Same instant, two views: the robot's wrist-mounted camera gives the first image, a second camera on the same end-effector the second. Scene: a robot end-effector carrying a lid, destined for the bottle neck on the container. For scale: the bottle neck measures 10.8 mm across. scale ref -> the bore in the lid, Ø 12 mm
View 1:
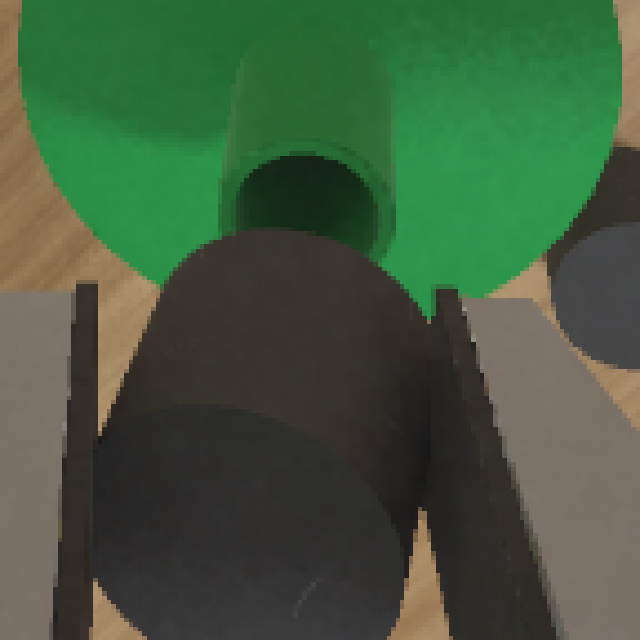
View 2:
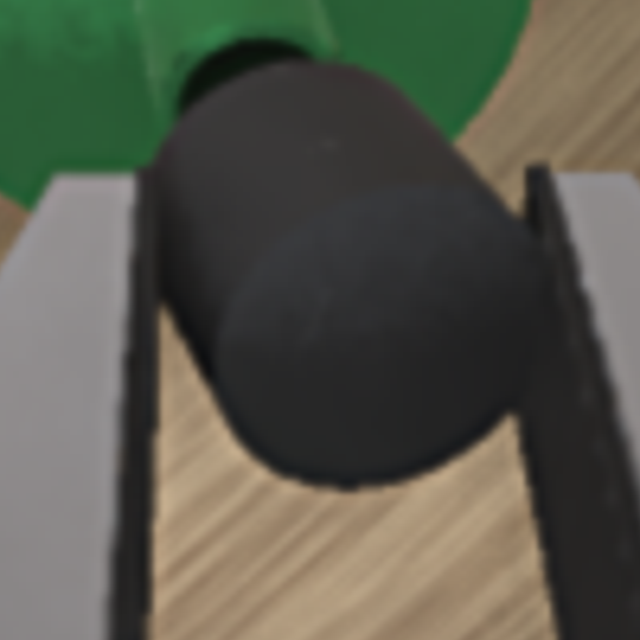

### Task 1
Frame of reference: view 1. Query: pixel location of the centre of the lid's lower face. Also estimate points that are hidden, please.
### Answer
(296, 353)
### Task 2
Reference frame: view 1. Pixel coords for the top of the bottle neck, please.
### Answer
(305, 219)
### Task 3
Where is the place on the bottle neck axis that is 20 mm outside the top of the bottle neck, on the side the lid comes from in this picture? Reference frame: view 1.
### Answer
(292, 440)
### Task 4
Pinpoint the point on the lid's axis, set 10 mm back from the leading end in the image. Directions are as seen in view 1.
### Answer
(256, 483)
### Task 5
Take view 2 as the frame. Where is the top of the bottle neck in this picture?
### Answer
(255, 107)
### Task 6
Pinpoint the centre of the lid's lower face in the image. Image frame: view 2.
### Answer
(290, 203)
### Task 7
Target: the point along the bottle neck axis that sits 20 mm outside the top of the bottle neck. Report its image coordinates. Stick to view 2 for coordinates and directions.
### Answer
(313, 304)
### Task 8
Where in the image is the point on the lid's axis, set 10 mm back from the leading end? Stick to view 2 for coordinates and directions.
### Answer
(356, 298)
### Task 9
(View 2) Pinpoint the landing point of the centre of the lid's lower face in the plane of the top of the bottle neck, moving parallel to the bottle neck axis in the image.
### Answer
(257, 94)
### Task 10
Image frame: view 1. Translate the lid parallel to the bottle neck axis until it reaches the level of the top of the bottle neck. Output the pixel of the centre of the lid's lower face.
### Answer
(303, 231)
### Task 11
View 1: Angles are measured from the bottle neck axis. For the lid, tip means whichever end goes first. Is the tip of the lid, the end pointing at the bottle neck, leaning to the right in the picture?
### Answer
Yes
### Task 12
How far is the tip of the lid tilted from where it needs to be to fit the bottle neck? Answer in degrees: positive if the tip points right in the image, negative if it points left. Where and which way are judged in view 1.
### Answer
+9°
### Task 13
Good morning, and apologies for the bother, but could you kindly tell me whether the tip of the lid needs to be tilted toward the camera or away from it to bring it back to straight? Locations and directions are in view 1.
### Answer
Away
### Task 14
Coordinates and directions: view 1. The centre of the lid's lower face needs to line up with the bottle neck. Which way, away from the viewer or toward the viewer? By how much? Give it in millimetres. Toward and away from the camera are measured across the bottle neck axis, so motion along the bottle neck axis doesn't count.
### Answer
0.8 mm toward
